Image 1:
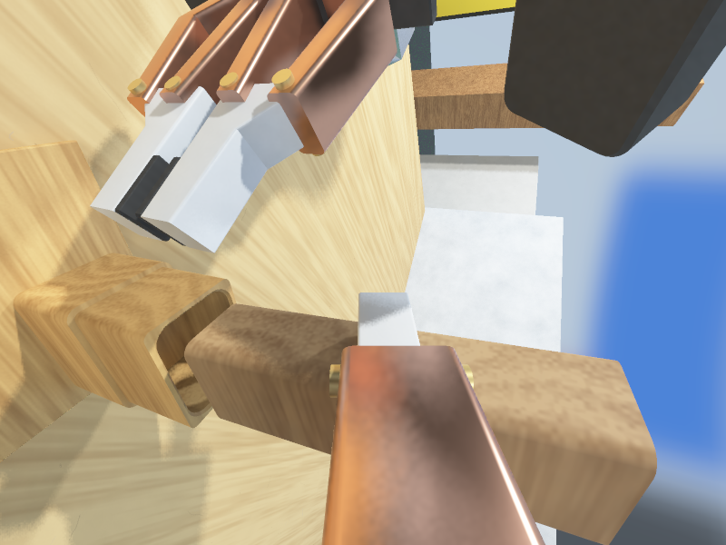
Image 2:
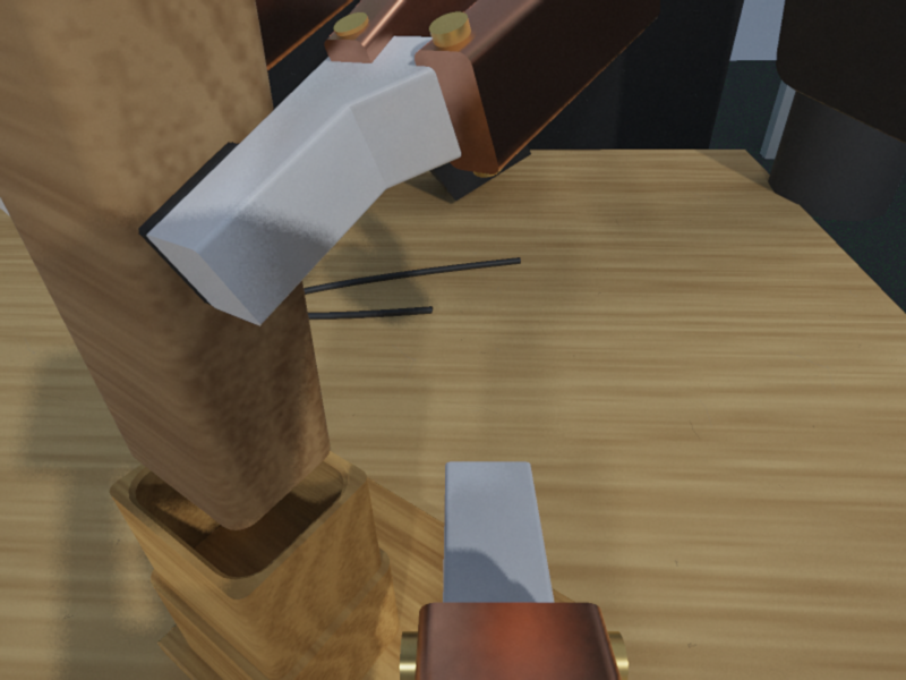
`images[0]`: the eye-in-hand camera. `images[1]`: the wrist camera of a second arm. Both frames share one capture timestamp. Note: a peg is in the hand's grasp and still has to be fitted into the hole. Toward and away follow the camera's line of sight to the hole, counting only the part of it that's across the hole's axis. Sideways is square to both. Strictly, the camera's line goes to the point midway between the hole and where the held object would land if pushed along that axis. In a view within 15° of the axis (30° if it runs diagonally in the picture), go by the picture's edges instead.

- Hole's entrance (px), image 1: x=210, y=352
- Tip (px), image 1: x=230, y=360
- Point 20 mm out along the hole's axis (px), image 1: x=255, y=365
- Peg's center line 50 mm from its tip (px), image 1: x=362, y=391
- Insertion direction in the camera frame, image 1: [-0.93, -0.14, 0.33]
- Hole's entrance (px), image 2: x=238, y=482
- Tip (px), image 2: x=231, y=447
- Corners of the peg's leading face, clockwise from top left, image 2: x=121, y=448, x=225, y=376, x=339, y=446, x=238, y=538
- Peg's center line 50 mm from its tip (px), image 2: x=157, y=228
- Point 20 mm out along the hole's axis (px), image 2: x=213, y=415
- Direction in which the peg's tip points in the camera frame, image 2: [-0.02, 0.77, 0.64]
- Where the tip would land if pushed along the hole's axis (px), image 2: x=243, y=479
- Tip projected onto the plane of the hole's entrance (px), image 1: x=208, y=353

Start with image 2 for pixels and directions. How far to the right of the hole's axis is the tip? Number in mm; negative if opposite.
1.0

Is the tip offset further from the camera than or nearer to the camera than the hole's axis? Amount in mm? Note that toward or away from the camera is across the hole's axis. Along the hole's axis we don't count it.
Further, 0.4 mm

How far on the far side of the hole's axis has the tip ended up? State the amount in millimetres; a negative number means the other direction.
0.4

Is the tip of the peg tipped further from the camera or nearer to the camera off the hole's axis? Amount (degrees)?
Further, 4°

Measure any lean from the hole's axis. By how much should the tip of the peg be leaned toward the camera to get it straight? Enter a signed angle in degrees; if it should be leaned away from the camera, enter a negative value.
4°

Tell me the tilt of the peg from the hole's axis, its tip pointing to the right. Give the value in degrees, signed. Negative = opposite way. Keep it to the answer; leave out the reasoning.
-1

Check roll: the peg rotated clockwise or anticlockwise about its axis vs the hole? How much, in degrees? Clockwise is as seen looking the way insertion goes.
Anticlockwise, 1°
